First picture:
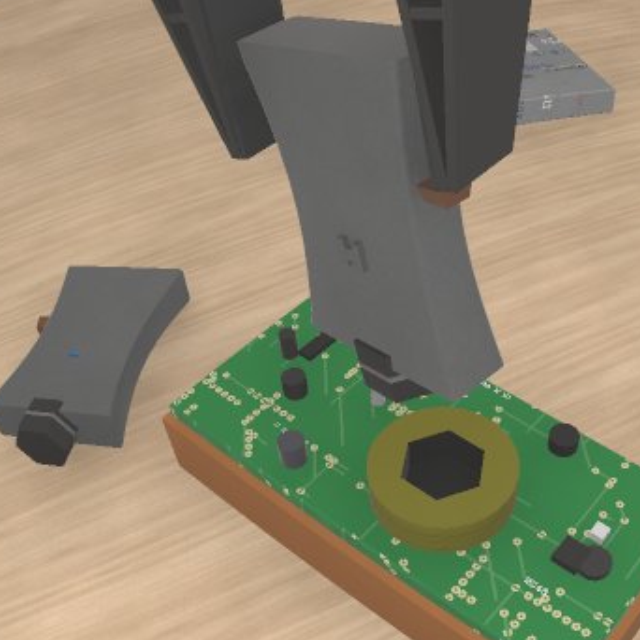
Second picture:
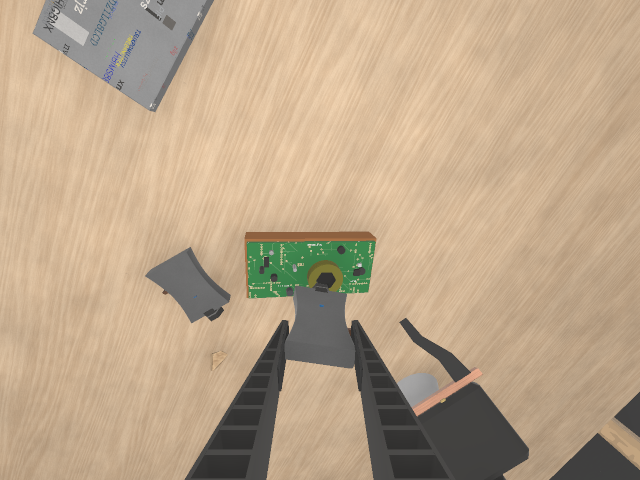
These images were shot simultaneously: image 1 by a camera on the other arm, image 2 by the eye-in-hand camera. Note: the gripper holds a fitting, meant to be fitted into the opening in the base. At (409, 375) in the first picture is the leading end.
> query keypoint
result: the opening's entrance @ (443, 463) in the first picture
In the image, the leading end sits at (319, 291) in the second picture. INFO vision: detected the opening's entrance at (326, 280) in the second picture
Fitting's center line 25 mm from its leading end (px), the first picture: (384, 262)
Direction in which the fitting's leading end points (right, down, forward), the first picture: [0.13, 0.72, 0.68]
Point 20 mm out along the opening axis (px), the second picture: (331, 293)
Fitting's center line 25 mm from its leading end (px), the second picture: (319, 310)
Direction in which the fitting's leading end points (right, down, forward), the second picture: [0.00, -0.34, 0.94]
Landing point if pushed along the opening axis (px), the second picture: (315, 279)
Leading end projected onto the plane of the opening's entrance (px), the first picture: (411, 438)

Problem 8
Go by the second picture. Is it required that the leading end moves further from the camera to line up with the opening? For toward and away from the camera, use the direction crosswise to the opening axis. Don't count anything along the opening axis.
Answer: Yes

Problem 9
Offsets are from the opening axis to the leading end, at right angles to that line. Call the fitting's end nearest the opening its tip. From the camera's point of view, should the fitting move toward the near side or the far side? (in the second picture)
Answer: Toward the far side.

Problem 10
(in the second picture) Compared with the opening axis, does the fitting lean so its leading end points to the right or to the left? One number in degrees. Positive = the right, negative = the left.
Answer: 10

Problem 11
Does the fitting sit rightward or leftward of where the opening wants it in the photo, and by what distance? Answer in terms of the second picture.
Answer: Leftward, 8 mm

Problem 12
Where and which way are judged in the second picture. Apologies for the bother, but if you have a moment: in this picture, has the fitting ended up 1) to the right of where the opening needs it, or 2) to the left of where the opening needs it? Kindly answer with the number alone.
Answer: 2

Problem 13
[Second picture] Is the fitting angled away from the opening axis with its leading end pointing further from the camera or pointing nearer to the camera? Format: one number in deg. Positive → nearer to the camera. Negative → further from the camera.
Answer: -5

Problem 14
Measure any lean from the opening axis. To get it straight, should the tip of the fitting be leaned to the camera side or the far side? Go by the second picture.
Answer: Lean it 5° to the camera side.

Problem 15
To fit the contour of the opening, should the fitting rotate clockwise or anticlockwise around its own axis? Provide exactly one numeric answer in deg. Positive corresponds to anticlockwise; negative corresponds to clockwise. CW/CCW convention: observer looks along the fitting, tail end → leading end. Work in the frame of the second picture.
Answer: 7

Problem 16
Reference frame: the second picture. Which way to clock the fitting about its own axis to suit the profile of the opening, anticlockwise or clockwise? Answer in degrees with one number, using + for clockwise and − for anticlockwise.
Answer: -7

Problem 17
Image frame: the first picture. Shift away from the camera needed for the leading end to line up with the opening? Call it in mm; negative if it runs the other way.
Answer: -7

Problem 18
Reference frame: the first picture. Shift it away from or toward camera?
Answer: Toward
